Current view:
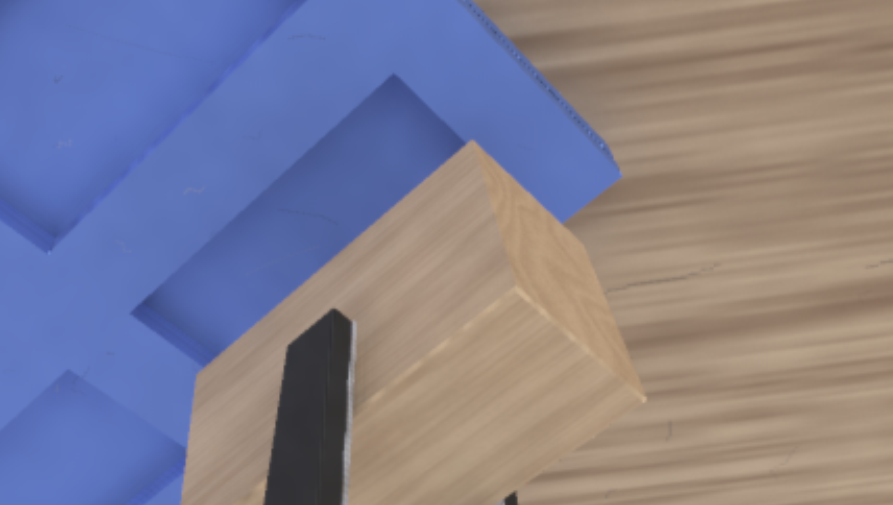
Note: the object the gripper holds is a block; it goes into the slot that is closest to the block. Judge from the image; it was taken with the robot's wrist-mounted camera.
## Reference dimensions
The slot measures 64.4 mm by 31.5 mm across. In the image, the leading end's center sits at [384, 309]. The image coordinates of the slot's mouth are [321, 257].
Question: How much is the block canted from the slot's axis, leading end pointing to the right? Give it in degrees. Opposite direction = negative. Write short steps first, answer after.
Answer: Leading end at [384, 309]
30 mm back along its center line: [401, 448]
If it were straight, that would be at [391, 441]
The difference has a component of 10.3 px to the right
At about 7.61 px/mm, that's 10.3 / 7.61 = 1.4 mm
Its back end leans asin(1.4 / 30) = 3° that way, so its leading end points to the left
So: -3
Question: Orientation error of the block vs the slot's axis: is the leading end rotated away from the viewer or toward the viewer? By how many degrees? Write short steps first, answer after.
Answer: If it were straight, the block would be seen about 35° from end-on
It's seen about 38° from end-on
Its back end leans 38 - 35 = 3° away from the viewer, so its leading end points toward the viewer
So: Toward, 3°
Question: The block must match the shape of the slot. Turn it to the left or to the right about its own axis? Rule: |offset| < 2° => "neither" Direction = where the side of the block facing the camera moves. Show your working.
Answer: Across its leading end, its midline runs from [259, 410] to [526, 194]
Matched to the slot, that would run from [258, 410] to [527, 194]
So it's rolled about 0°
So: neither
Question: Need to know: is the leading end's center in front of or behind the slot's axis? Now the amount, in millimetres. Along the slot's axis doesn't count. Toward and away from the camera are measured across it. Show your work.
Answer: Leading end at [384, 309], slot at [321, 257]
Gap along the axis ≈ 18.3 mm
Pushed straight in, it lands at [382, 247]
Its miss has a component of 10.2 px toward the viewer
Scale that way ≈ 4.95 px/mm
Offset = 10.2 / 4.95 = 2.1 mm
So: In front, 2.1 mm
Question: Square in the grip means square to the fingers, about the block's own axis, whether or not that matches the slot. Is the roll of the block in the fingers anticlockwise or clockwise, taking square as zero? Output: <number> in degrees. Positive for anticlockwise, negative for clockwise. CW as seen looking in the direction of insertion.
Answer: 0
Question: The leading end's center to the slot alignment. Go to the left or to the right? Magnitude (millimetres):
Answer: Left, 10.4 mm
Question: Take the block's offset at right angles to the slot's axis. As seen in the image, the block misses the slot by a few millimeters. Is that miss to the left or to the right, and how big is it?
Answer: To the right, 10.4 mm
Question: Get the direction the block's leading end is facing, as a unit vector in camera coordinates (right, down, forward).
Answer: [-0.09, -0.56, 0.82]
